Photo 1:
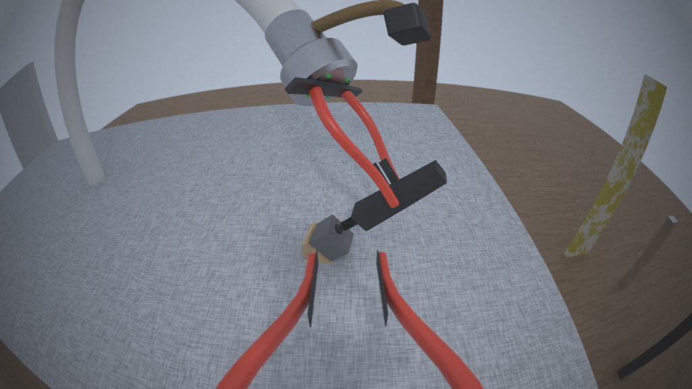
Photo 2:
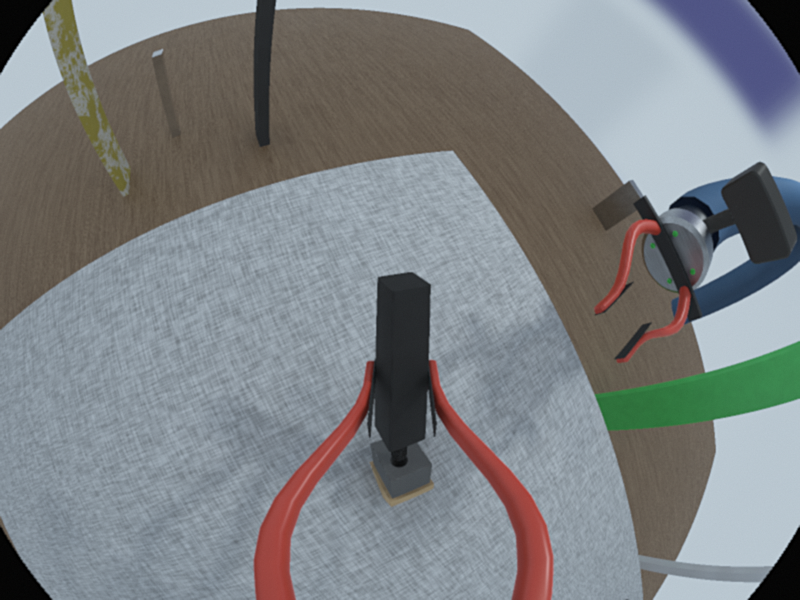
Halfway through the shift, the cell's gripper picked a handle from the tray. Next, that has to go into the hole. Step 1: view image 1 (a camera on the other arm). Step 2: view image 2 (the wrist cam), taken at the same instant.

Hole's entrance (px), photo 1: (338, 229)
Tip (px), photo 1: (343, 226)
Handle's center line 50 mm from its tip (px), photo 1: (382, 205)
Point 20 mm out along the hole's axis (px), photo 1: (353, 221)
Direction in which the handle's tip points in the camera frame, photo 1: [-0.70, 0.45, 0.56]
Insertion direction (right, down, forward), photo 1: [-0.71, 0.46, 0.53]
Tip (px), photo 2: (398, 454)
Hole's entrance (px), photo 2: (399, 460)
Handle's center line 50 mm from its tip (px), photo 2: (400, 399)
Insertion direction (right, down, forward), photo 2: [0.02, 0.90, 0.43]
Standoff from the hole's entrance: 7.1 mm
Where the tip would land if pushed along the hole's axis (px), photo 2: (399, 460)
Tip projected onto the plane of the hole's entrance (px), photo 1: (338, 229)
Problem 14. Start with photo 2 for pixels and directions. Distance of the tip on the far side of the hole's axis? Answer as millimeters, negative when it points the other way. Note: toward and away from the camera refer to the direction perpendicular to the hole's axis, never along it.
0.0
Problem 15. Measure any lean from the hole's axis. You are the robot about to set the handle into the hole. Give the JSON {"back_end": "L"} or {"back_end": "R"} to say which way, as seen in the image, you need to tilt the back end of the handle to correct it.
{"back_end": "L"}
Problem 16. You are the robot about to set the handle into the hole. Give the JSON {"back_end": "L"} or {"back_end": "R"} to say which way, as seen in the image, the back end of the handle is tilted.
{"back_end": "R"}
